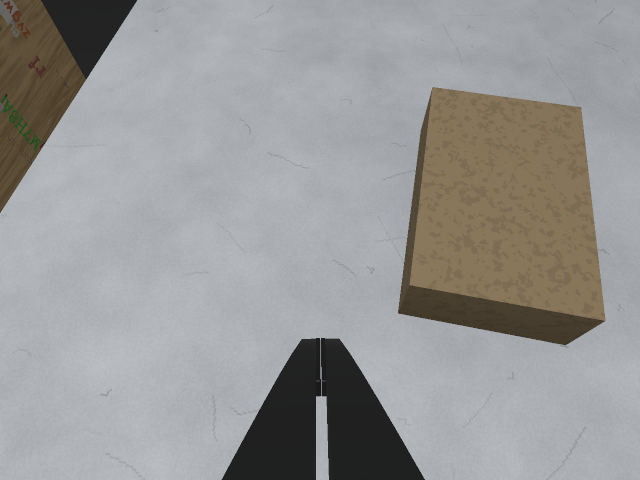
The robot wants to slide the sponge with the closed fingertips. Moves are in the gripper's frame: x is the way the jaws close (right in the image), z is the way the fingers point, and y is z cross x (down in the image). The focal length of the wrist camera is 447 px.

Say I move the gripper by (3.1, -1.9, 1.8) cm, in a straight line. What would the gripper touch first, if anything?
The sponge

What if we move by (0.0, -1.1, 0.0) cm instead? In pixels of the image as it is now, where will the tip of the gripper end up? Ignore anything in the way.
(320, 312)

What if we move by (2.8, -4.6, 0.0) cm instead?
(409, 204)

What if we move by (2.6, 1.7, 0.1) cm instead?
(398, 389)

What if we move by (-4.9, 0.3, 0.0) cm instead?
(170, 354)

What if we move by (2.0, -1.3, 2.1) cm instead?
(372, 284)
